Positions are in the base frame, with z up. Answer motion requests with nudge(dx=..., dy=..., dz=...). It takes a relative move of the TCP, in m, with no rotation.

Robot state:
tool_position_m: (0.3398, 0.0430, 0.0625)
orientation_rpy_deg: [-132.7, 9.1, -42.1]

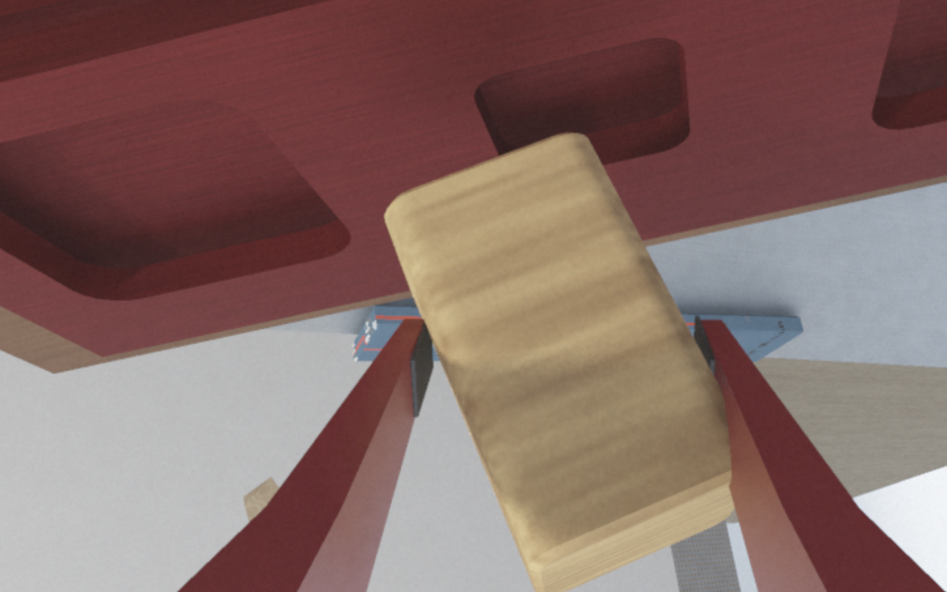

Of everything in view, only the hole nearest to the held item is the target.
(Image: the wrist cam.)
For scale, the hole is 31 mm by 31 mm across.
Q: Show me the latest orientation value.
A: [-132.7, 9.1, -42.1]
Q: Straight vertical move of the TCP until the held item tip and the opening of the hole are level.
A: nudge(dx=0.0000, dy=0.0000, dz=-0.0166)
